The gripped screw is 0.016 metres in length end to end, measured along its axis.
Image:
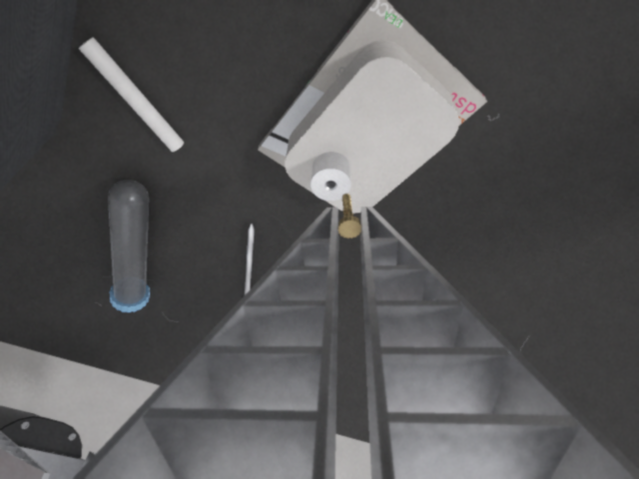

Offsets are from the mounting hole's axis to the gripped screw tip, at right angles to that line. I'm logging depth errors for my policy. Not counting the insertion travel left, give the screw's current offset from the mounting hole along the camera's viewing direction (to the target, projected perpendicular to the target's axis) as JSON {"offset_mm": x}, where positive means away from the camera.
{"offset_mm": -7.8}
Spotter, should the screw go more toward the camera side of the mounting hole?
No
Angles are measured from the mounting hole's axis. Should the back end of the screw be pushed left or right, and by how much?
Left, 3°
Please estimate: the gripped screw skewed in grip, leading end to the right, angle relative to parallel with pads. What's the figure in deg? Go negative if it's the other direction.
-4
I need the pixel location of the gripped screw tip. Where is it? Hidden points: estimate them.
(346, 196)
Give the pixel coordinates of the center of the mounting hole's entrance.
(330, 185)
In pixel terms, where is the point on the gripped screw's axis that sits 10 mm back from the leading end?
(348, 215)
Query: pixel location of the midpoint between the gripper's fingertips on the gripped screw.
(349, 224)
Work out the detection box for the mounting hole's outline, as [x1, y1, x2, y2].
[325, 181, 335, 189]
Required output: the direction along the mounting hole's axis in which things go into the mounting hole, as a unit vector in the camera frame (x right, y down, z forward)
[0.04, -0.71, 0.70]
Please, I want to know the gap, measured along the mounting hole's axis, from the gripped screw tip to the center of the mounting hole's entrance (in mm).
15.9
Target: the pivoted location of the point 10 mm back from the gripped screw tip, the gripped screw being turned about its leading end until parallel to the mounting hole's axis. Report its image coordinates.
(346, 217)
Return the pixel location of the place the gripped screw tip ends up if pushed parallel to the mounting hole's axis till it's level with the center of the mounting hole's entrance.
(345, 168)
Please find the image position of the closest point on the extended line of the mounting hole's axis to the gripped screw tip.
(330, 213)
